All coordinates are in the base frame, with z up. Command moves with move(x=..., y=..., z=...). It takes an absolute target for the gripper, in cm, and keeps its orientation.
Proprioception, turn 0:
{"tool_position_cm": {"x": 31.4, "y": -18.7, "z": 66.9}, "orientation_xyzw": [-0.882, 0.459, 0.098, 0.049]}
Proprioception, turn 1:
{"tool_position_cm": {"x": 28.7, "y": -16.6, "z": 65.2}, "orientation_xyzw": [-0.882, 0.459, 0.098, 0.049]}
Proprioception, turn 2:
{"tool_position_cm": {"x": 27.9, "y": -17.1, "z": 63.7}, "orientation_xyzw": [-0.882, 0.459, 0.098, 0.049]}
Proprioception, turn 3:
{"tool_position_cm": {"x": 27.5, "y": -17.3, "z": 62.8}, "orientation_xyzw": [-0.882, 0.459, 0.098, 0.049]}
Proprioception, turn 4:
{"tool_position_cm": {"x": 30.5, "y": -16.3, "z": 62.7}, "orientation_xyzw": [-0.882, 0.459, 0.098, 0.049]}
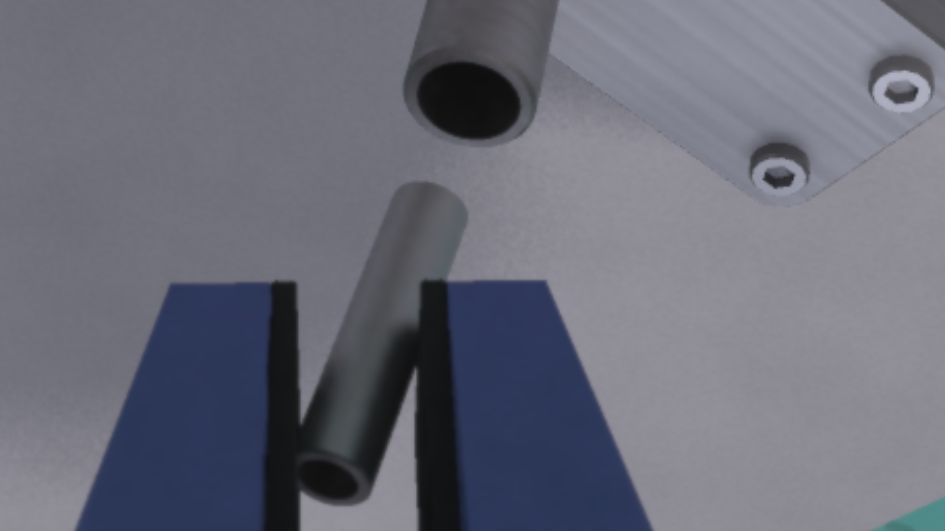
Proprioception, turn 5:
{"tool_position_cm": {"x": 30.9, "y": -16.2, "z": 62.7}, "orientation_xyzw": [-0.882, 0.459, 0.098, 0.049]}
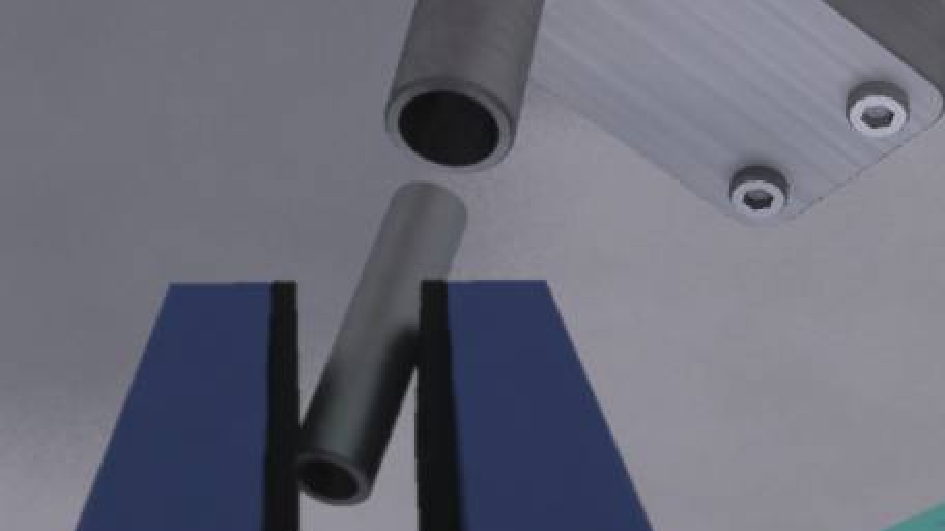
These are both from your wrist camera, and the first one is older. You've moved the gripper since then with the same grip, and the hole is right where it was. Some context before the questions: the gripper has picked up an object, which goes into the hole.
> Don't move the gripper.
move(x=30.9, y=-16.2, z=62.7)

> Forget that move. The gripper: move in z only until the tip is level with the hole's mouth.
move(x=30.9, y=-16.2, z=61.9)
